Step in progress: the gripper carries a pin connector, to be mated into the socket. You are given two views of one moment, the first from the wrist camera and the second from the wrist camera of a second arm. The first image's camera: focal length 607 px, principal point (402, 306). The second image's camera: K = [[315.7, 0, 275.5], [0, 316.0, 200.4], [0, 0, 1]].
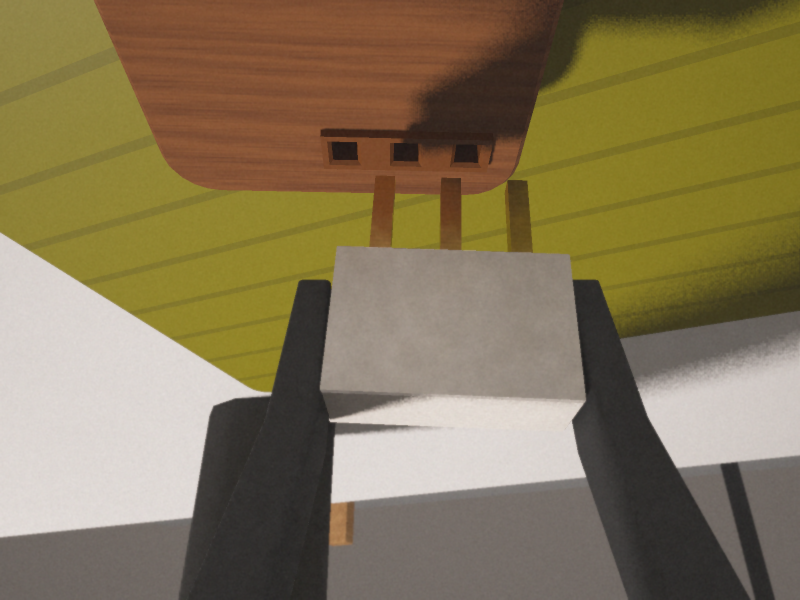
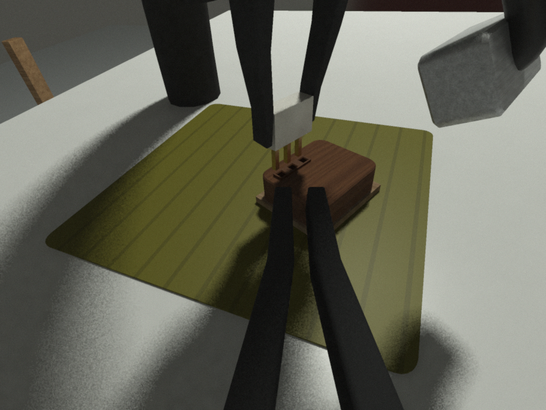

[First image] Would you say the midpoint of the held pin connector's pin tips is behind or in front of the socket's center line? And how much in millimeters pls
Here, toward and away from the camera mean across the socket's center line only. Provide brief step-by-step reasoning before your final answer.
The first image: tip at (450, 184), socket at (406, 155)
The second image: tip at (287, 161), socket at (292, 166)
Let g be the gap along the axis, d the offset away from the first image's camera, and s the offset to the right in the first image
s ≈ 8.2 mm
In the first image it looks 5.3 mm out along the axis: 0.72 g + 0.69 d - 0.03 s = 5.3
In the second image it looks -3.8 mm across the axis (right is positive): -0.78 d - 0.63 s = -3.8
Solving: g = 9.4 mm, d = -1.8 mm
Answer: In front, 1.8 mm
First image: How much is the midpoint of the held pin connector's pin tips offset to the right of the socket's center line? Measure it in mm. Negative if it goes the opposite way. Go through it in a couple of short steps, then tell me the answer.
Tip at (450, 184), socket at (406, 155)
Gap along the axis ≈ 9.4 mm
Pushed straight in, it lands at (448, 147)
Its miss has a component of 42.5 px to the right
Scale that way ≈ 5.17 px/mm
Offset = 42.5 / 5.17 = 8.2 mm
Answer: +8.2
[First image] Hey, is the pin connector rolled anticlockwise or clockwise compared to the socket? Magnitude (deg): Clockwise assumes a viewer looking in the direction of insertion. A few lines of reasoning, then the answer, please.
Across its tip, its midline runs from (375, 182) to (525, 187)
Matched to the socket, that would run from (375, 180) to (525, 188)
So it's rolled about 2° anticlockwise
Answer: Anticlockwise, 2°
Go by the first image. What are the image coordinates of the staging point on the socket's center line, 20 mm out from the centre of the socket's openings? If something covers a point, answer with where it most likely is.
(406, 238)
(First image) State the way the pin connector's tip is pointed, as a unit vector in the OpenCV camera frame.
[0.04, -0.87, 0.50]
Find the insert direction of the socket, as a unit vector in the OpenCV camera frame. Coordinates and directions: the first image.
[0.00, -0.87, 0.50]
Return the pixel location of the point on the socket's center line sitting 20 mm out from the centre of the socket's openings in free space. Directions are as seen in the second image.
(292, 143)
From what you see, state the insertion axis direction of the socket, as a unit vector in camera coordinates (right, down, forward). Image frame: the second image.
[0.05, 0.75, 0.66]
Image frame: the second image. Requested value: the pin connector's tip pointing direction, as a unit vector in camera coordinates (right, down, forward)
[0.02, 0.77, 0.63]
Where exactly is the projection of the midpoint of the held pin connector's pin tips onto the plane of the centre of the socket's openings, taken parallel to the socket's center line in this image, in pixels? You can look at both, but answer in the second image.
(287, 172)
